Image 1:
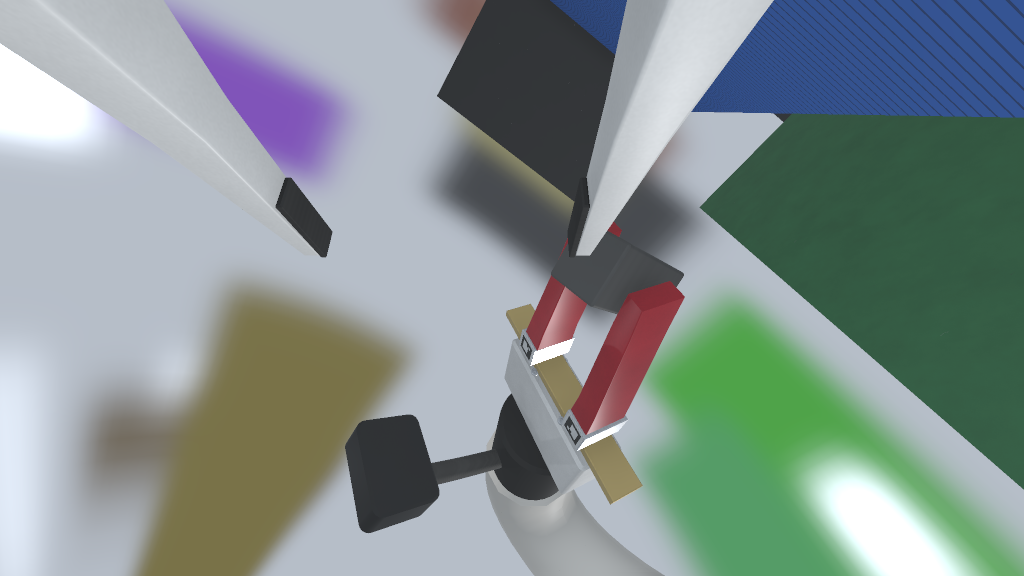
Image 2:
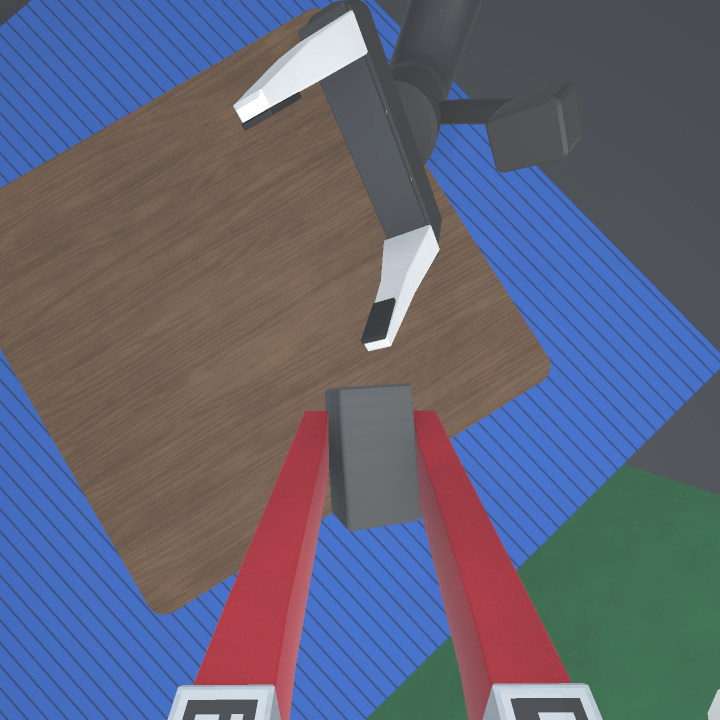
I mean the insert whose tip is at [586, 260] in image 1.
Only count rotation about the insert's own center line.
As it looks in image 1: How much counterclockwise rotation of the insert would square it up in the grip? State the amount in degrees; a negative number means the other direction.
-15
